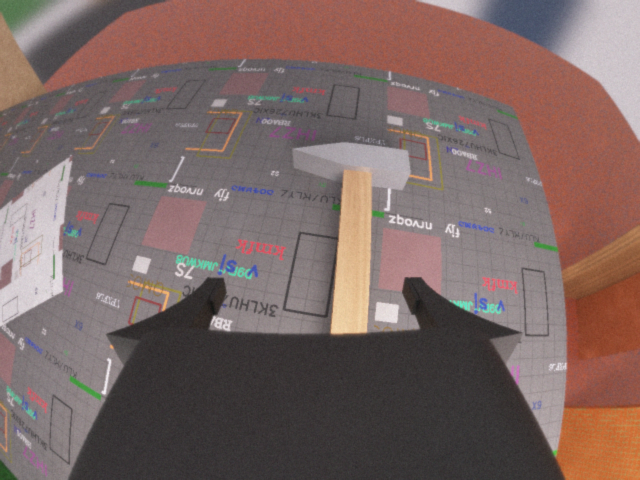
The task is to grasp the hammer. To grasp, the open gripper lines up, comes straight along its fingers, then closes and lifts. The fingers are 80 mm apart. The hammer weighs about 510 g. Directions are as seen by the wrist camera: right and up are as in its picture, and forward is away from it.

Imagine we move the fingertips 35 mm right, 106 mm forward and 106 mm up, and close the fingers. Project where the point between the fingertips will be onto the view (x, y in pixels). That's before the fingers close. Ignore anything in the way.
(357, 139)

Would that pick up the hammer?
No

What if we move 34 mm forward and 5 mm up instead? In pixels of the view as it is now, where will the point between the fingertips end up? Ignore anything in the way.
(315, 268)

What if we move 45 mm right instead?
(414, 284)

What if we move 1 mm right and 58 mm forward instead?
(318, 271)

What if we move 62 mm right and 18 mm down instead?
(443, 320)
